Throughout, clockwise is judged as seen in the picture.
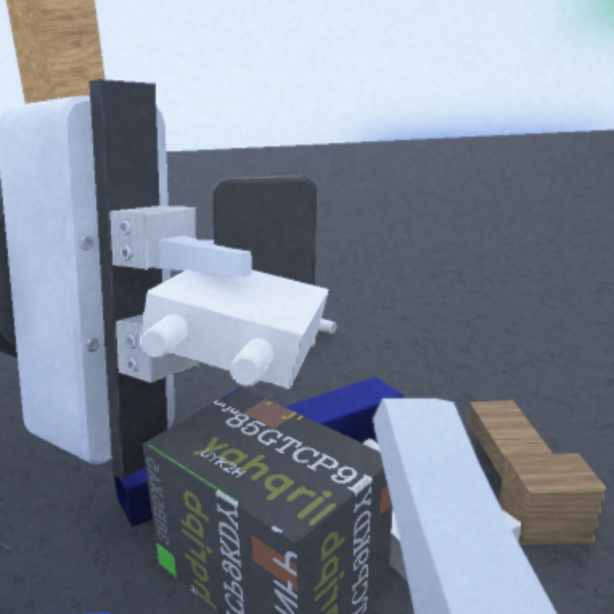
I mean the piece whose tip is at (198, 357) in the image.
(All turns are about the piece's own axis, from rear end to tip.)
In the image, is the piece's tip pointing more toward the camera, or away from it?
Toward
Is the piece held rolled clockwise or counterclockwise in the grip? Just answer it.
Clockwise
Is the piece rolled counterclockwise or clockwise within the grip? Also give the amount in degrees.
13 degrees clockwise
